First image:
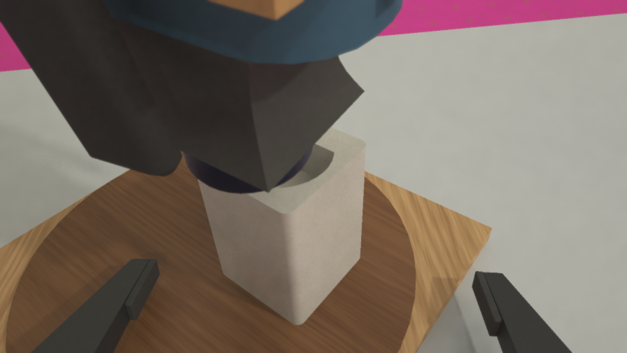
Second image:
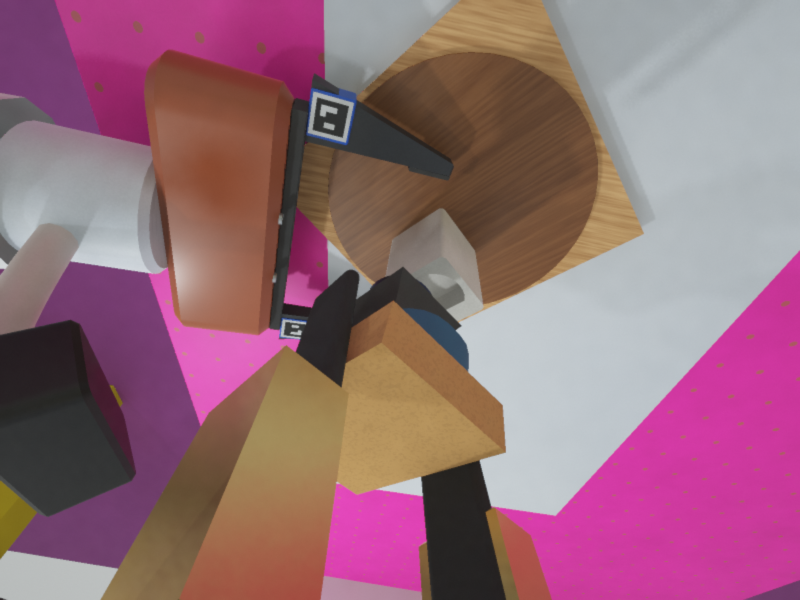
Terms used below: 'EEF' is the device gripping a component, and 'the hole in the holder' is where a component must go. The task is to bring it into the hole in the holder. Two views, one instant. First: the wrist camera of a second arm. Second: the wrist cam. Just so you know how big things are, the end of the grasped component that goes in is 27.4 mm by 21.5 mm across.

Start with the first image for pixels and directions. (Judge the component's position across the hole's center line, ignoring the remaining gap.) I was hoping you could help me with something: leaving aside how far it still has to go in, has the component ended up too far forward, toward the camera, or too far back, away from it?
forward
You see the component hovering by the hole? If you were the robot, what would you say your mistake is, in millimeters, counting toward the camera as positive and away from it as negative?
+14 mm
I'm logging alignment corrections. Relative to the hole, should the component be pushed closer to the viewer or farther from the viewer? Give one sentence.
It should be pushed farther from the viewer.
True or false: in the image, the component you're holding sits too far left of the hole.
True
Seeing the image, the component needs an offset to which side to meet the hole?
The right
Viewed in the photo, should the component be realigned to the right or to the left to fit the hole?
Right
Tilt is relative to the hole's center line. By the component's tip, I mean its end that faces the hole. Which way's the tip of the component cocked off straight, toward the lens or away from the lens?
Away
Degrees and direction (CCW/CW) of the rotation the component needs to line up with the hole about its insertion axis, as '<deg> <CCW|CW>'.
5.2 CW
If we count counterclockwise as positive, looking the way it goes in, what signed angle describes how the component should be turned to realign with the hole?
-5.2°
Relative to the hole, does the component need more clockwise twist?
Yes.
